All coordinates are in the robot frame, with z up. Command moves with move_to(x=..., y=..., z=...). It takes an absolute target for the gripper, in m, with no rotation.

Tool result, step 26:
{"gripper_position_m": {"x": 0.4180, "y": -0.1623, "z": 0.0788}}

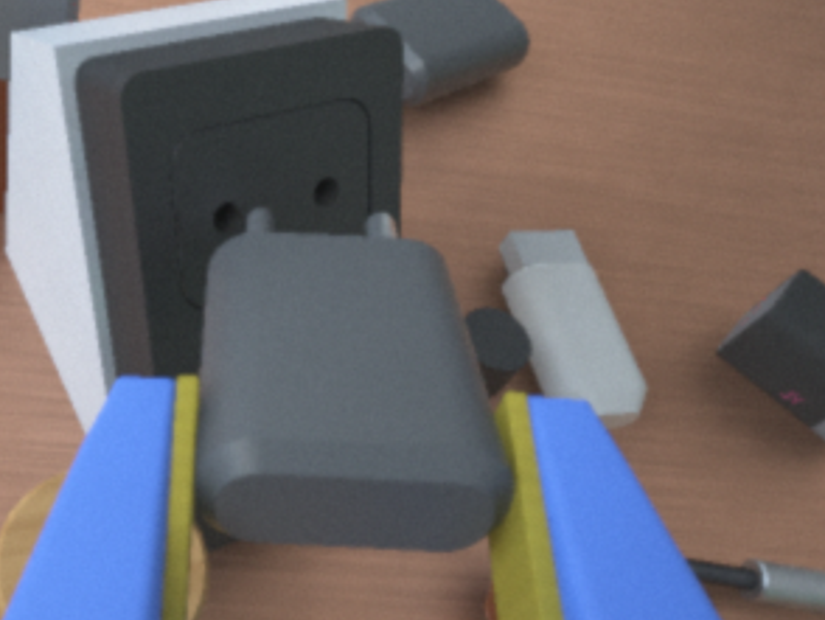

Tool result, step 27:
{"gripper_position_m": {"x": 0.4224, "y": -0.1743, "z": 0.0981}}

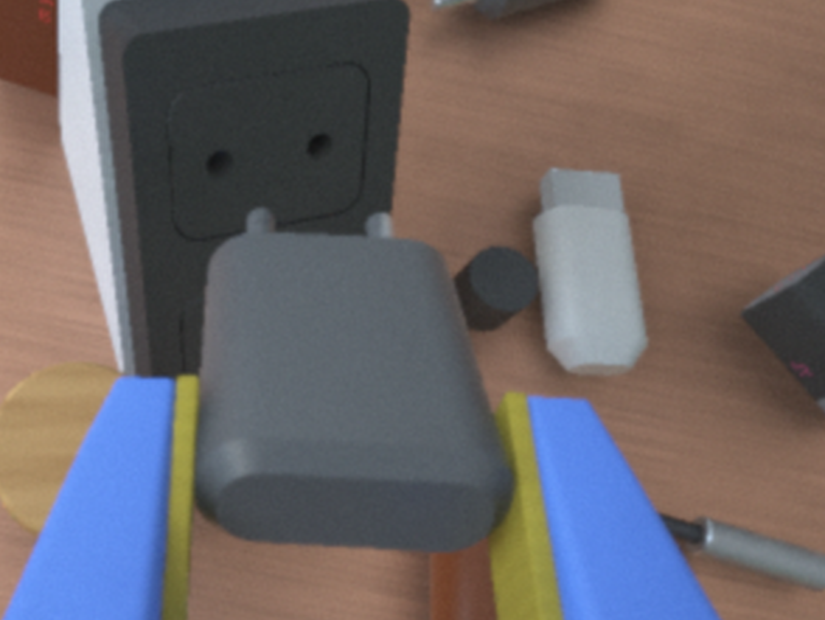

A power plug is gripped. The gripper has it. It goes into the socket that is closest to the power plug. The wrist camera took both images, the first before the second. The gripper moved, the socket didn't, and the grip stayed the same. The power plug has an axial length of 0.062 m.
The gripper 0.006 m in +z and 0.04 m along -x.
move_to(x=0.3824, y=-0.1743, z=0.1041)
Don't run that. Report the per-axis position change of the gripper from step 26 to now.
{"x": 0.0044, "y": -0.0120, "z": 0.0193}
